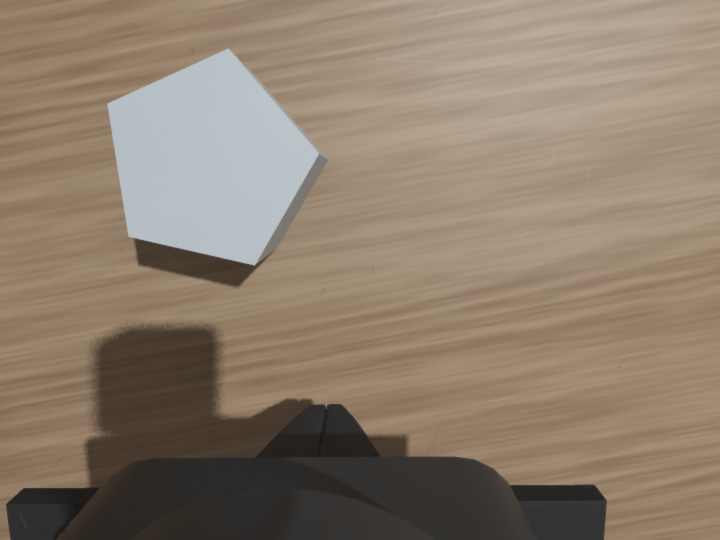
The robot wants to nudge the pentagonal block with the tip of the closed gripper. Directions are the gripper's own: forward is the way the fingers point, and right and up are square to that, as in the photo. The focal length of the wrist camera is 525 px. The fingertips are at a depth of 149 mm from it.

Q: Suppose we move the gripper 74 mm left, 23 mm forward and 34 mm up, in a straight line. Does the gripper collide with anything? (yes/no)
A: no

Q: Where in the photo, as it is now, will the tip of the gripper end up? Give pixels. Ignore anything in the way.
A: (96, 282)
